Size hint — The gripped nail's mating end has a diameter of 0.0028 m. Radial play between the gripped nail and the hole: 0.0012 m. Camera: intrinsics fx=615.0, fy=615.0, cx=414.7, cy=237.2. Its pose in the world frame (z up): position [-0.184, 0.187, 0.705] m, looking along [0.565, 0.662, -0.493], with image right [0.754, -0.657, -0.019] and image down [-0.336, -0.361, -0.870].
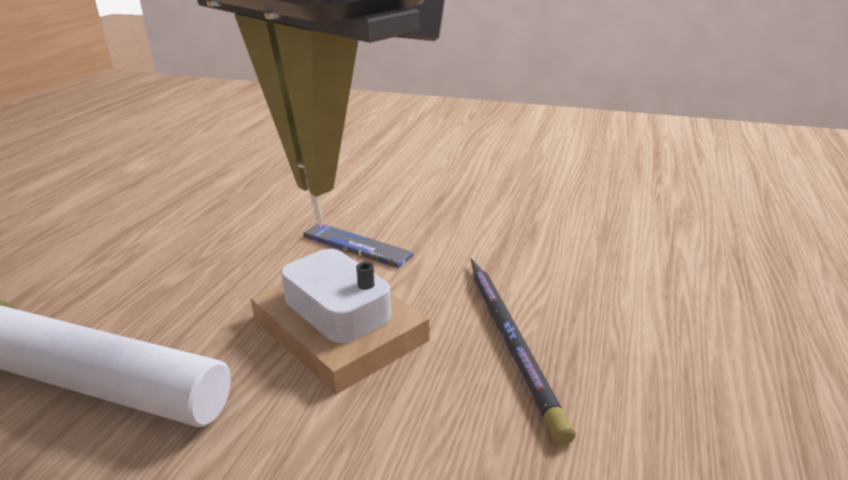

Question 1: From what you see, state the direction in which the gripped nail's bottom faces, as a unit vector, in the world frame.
[0.10, -0.03, -0.99]

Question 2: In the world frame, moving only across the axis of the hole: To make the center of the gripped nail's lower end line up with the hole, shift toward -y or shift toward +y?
+y

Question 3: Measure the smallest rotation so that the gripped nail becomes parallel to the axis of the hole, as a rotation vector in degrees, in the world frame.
[2, 6, 0]

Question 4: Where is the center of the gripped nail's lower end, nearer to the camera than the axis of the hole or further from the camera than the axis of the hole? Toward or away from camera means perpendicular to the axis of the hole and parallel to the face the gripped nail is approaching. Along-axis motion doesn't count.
Nearer

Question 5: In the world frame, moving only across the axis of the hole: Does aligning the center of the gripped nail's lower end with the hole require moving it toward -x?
No

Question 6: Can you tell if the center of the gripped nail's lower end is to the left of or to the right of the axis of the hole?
Left

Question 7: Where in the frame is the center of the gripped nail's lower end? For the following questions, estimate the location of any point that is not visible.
(321, 227)

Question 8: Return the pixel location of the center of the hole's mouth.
(364, 266)

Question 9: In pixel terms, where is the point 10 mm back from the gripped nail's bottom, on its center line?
(315, 205)

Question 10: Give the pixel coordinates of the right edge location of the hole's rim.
(370, 265)

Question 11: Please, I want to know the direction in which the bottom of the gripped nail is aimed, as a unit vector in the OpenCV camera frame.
[0.12, 0.84, 0.52]

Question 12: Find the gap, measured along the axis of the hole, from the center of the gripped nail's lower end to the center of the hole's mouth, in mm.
39.7 mm

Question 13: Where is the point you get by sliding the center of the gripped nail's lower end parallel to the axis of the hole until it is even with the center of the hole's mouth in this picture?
(330, 311)

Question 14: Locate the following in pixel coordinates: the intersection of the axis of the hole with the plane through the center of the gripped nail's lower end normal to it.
(359, 189)

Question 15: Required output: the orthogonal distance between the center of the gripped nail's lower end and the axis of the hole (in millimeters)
36.7 mm
